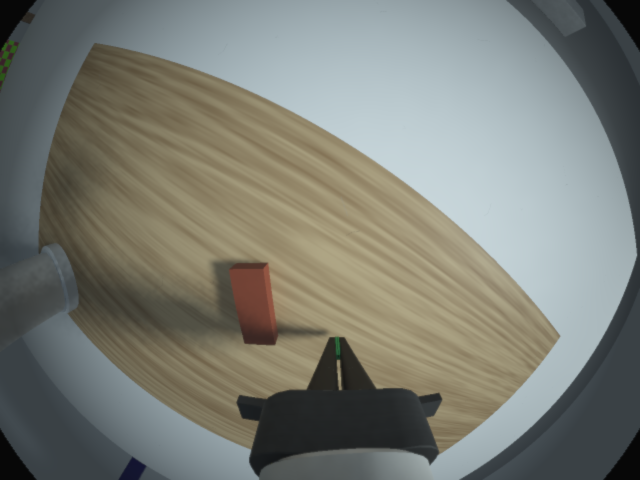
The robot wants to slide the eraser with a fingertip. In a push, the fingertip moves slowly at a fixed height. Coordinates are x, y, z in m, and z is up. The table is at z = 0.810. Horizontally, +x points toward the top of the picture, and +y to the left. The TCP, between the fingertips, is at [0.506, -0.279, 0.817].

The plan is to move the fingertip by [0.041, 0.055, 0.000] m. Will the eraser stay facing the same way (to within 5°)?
No

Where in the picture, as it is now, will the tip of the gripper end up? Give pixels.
[252, 283]

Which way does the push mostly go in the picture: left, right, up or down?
left

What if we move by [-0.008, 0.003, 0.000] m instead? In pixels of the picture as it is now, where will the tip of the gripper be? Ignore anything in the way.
[332, 347]

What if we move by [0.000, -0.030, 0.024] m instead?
[387, 359]

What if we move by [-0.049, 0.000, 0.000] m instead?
[334, 385]
